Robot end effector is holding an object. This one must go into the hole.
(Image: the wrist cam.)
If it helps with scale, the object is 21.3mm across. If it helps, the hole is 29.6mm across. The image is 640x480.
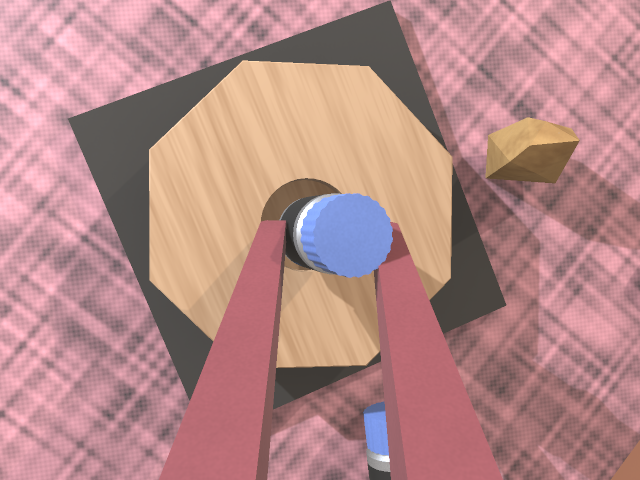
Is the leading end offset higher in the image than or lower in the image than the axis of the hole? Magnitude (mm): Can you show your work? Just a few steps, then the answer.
Leading end at (310, 232), hole at (307, 225)
Gap along the axis ≈ 6.3 mm
Pushed straight in, it lands at (307, 231)
Its miss has a component of 6.6 px toward the bottom of the picture
Scale that way ≈ 3.18 px/mm
Offset = 6.6 / 3.18 = 2.1 mm
So: Lower, 2.1 mm
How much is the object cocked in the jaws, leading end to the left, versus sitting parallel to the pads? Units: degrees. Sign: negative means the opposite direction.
17
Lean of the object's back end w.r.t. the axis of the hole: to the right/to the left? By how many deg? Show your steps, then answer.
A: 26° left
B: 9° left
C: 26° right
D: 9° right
Leading end at (310, 232)
30 mm back along its center line: (341, 234)
If it were straight, that would be at (324, 233)
The difference has a component of 17.5 px to the right
At about 3.9 px/mm, that's 17.5 / 3.9 = 4.5 mm
Its back end leans asin(4.5 / 30) = 9° that way, so its leading end points to the left
So: D
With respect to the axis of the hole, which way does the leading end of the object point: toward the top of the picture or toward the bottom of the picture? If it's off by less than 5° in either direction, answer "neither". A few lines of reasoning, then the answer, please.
Leading end at (310, 232)
30 mm back along its center line: (341, 234)
If it were straight, that would be at (324, 233)
The difference has a component of 0.9 px toward the bottom of the picture
At about 3.95 px/mm, that's 0.9 / 3.95 = 0.2 mm
Its back end leans asin(0.2 / 30) = 0° that way
So: neither
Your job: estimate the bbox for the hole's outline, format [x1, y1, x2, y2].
[260, 178, 353, 272]
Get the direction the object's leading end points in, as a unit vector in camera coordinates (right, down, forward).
[-0.28, -0.03, 0.96]
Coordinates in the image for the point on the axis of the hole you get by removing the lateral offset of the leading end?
(310, 225)
